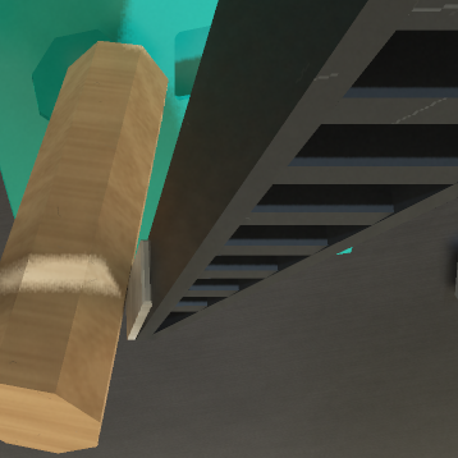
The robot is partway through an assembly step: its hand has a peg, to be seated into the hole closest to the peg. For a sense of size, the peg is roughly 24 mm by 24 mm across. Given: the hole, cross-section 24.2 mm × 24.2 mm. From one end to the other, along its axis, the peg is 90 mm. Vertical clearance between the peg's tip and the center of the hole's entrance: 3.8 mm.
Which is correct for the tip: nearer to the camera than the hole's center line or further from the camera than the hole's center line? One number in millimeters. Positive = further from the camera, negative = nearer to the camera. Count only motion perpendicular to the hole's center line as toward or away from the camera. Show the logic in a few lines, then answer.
Tip at (116, 93), hole at (83, 86)
Gap along the axis ≈ 3.8 mm
Pushed straight in, it lands at (114, 85)
Its miss has a component of 7.2 px further from the camera
Scale that way ≈ 4.07 px/mm
Offset = 7.2 / 4.07 = 1.8 mm
So: 1.8
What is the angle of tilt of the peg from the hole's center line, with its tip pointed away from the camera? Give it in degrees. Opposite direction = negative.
-5
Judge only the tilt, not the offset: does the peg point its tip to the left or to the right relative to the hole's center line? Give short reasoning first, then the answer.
Tip at (116, 93)
50 mm back along its center line: (75, 244)
If it were straight, that would be at (142, 221)
The difference has a component of 71.0 px to the left
At about 5.15 px/mm, that's 71.0 / 5.15 = 13.8 mm
Its tail end leans asin(13.8 / 50) = 16° that way, so its tip points to the right
So: Right
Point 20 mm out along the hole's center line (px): (89, 128)
